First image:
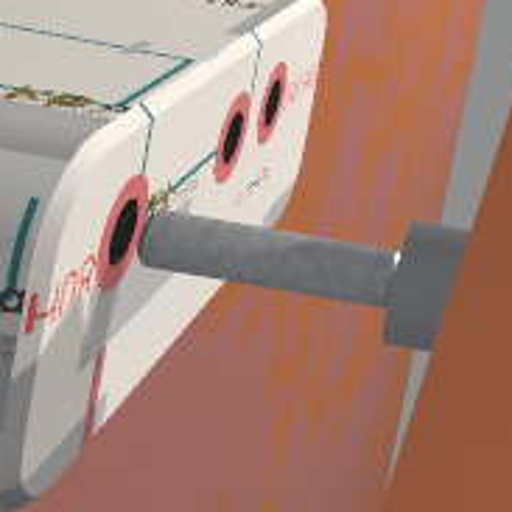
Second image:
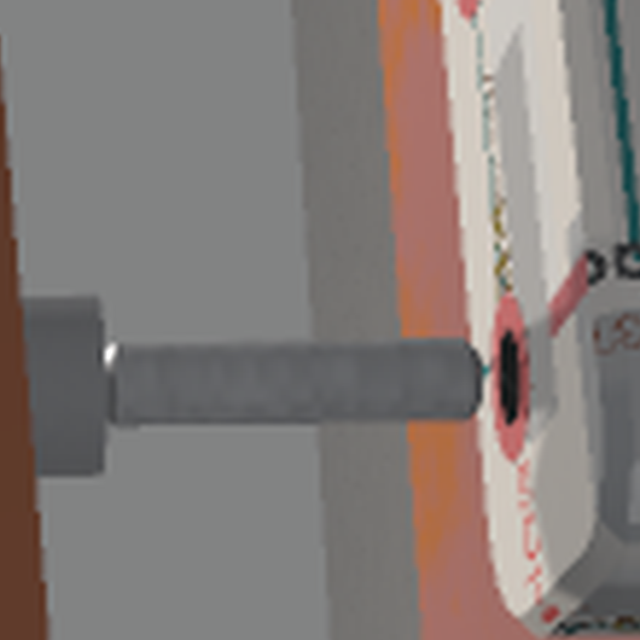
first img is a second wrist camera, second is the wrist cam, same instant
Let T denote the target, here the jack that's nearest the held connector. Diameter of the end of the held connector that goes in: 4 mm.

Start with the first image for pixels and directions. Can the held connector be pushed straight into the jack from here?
Yes. It's lined up and straight, so slide it straight in.
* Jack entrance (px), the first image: [123, 231]
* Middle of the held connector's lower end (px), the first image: [145, 236]
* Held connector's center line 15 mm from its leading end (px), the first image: [358, 273]
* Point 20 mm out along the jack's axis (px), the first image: [406, 281]
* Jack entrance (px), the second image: [510, 377]
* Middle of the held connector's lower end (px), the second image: [477, 378]
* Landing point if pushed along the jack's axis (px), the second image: [510, 378]
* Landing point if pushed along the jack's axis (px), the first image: [122, 232]

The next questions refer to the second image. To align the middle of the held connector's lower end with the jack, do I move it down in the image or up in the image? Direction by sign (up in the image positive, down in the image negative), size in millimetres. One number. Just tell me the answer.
0.0
